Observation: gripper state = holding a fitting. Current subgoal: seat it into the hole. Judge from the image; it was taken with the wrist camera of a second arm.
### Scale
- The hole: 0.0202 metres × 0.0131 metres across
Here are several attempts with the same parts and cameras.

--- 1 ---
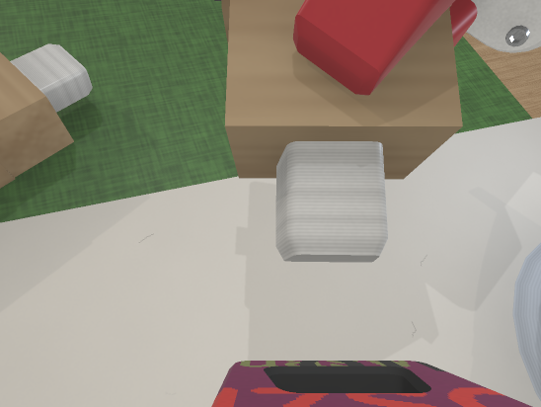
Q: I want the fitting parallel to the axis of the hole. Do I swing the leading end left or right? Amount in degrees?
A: 1° right
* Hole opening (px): [343, 377]

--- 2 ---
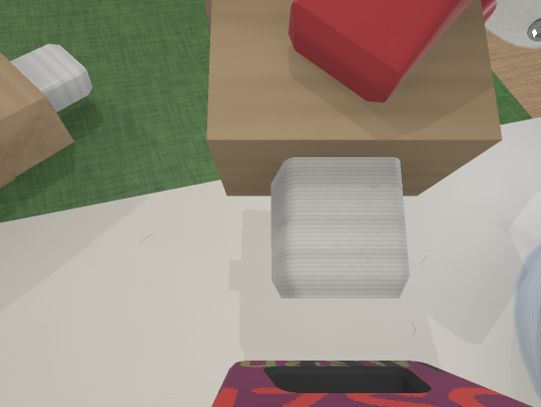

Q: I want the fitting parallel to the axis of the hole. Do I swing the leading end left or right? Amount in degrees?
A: 0°

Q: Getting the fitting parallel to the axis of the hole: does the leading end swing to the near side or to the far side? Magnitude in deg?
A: 0°
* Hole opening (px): [343, 377]

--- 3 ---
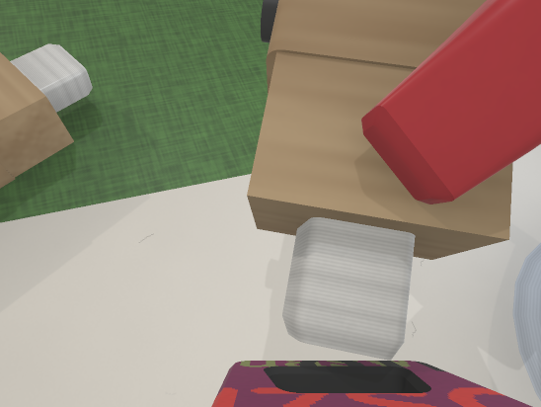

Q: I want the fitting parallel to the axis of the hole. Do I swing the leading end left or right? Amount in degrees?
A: 11° right

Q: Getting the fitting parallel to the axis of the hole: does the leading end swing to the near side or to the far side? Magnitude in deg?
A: 2° to the far side
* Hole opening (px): [343, 377]

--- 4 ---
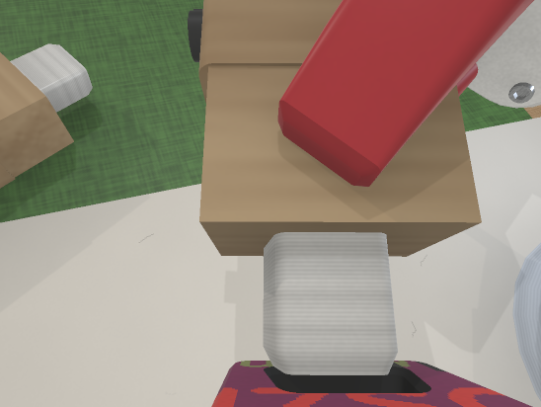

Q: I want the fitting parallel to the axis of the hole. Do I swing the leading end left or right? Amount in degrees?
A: 1° left

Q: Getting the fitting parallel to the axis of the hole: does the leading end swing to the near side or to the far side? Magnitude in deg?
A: 4° to the far side
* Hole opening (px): [343, 377]

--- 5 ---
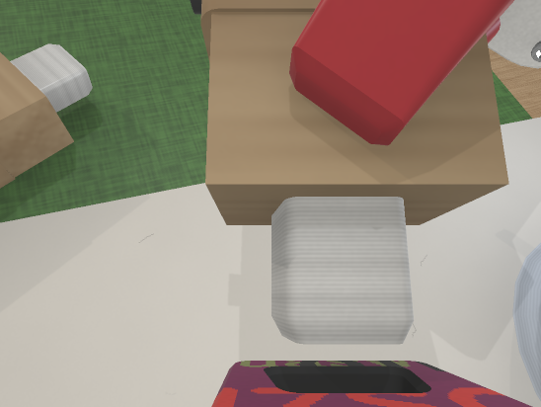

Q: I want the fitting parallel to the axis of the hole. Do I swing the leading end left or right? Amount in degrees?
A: 0°

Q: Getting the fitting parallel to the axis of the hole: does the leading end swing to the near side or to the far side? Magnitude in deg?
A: 0°
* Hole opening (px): [343, 377]

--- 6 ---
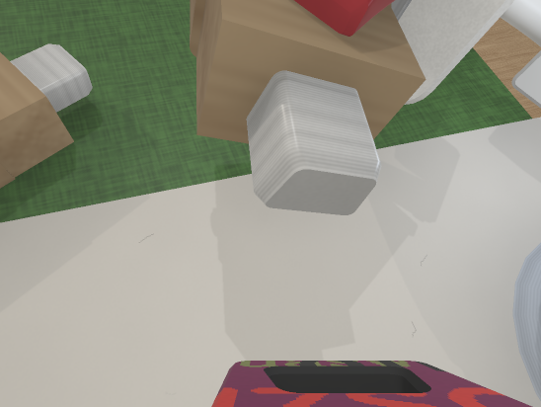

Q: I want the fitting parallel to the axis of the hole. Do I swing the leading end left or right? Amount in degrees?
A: 9° left

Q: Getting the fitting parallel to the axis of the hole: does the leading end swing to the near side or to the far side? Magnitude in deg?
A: 14° to the far side
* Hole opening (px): [343, 377]
